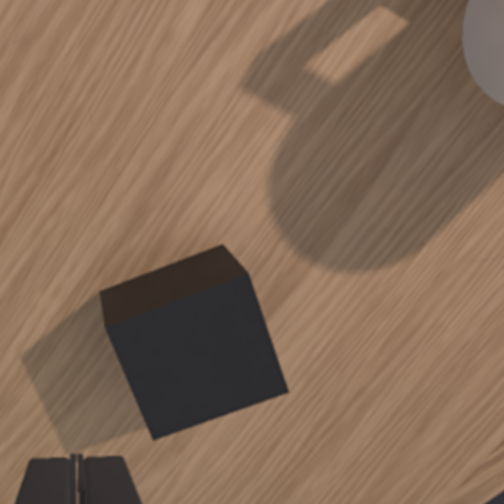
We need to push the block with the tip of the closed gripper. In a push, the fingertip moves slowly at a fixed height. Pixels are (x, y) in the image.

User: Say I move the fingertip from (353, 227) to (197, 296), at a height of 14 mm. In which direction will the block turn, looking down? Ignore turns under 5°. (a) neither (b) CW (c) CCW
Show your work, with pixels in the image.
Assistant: In the image, it goes mostly left.
The center of mass is at (189, 339). Projected to the push's height, it's at (186, 333).
The push's line passes above the center of mass.
Pushing left, above the center of mass, turns it counterclockwise.
Answer: c
